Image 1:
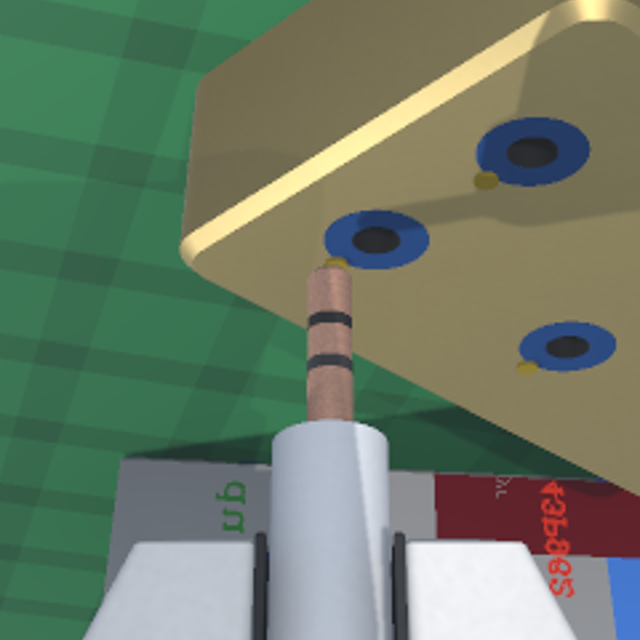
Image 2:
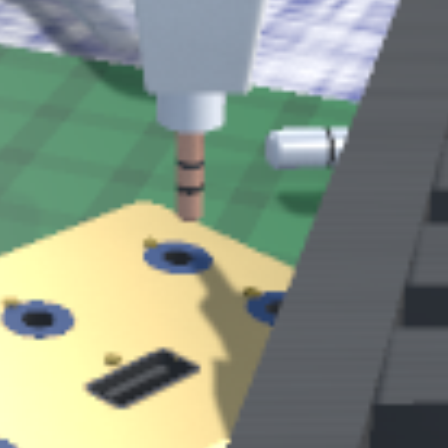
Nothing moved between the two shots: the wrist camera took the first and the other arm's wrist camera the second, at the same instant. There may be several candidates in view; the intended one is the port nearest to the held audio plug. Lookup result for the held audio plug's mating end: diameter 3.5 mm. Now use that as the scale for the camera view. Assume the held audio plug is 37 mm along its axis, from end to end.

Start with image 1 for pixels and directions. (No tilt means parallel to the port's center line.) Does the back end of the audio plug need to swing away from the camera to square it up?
No
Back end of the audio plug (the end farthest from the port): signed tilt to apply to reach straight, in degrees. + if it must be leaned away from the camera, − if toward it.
-3°
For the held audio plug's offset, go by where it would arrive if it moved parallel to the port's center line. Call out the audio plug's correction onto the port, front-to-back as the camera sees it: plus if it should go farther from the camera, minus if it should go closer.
+1.3 mm
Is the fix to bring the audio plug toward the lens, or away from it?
Away from the lens, 1.3 mm.
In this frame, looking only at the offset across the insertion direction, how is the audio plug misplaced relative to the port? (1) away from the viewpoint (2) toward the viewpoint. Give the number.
2
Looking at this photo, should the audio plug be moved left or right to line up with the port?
It should be moved right.
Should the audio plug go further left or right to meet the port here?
right
